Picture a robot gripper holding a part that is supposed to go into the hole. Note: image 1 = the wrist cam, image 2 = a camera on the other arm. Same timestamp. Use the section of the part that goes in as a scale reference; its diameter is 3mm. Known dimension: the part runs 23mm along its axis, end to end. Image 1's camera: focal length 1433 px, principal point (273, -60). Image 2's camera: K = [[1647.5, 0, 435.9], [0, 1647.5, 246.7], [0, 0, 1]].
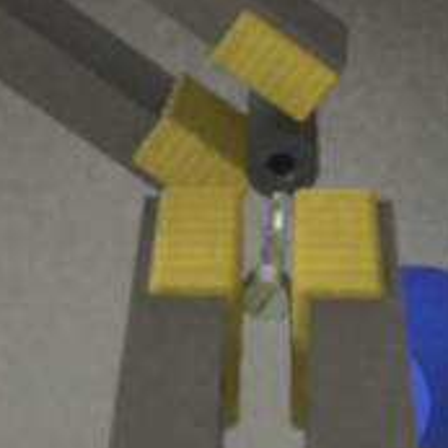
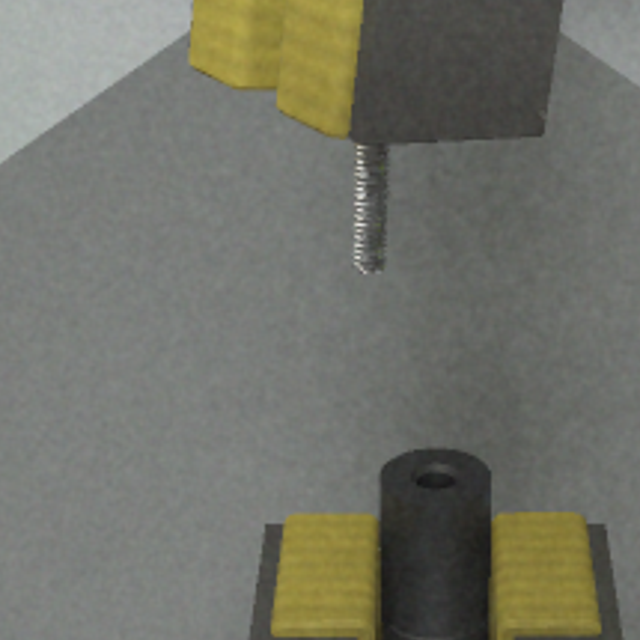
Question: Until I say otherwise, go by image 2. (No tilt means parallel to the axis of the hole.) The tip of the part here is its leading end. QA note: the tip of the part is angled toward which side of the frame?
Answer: Left

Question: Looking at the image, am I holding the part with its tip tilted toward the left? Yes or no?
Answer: Yes

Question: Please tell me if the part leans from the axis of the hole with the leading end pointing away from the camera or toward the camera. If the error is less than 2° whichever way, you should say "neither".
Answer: away

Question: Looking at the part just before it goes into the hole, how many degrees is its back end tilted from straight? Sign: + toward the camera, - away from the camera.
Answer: +4°

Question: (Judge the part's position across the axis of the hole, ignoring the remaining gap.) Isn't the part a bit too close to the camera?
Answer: Yes

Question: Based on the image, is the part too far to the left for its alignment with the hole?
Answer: Yes
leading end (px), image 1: (281, 202)
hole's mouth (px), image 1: (282, 167)
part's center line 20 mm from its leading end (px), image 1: (268, 287)
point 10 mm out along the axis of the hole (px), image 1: (282, 200)
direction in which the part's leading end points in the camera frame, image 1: [0.08, -0.31, 0.95]
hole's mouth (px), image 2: (435, 476)
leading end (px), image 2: (369, 267)
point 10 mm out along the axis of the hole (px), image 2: (435, 384)
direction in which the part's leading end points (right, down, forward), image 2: [-0.04, 0.89, 0.45]
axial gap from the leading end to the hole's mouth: 24.0 mm
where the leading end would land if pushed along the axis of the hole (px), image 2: (373, 499)
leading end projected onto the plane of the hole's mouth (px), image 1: (281, 121)

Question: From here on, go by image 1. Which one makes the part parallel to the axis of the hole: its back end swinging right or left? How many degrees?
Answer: right, 4°
